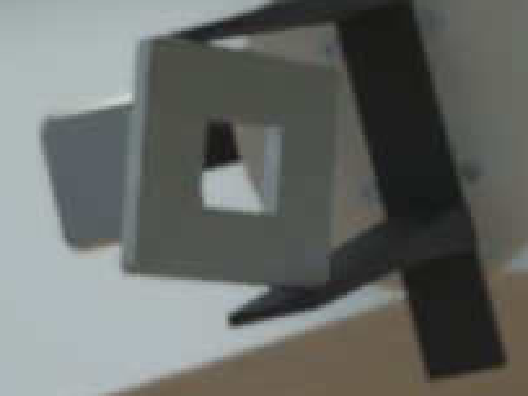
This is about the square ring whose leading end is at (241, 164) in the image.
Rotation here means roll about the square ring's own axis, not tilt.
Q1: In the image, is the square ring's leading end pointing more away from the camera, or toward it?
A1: toward

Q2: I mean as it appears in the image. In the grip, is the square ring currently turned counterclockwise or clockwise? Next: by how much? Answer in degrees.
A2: clockwise, 19°

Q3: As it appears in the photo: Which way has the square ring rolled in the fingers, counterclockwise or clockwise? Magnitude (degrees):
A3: clockwise, 19°
